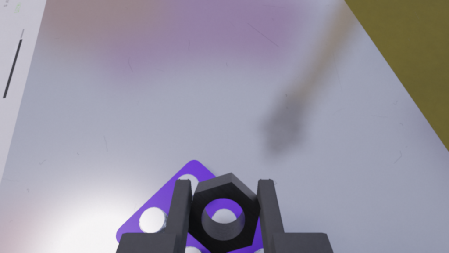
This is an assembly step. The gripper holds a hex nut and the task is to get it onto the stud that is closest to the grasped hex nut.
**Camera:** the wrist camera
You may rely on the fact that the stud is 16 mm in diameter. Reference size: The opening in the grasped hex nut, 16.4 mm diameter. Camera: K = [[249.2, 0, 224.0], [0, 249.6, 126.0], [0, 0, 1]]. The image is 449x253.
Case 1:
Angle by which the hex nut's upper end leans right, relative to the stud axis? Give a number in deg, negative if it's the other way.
-2
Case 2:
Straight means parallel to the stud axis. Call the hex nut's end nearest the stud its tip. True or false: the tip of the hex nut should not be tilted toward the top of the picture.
True
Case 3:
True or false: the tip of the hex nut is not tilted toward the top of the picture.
False
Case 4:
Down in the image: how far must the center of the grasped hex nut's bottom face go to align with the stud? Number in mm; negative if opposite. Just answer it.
-0.8
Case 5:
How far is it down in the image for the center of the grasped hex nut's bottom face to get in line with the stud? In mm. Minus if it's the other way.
-0.8
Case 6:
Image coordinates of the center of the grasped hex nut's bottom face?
(224, 205)
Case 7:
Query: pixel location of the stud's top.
(224, 221)
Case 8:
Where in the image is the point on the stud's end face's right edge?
(236, 221)
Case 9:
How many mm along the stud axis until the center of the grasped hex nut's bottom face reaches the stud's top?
Can't tell exactly from nearly end-on: roughly 44 to 61 mm. A look from the side would help.
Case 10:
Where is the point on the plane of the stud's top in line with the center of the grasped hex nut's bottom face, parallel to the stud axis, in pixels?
(223, 223)
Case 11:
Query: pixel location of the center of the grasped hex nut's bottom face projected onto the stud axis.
(224, 203)
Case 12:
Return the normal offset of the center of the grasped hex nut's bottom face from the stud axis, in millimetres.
0.9
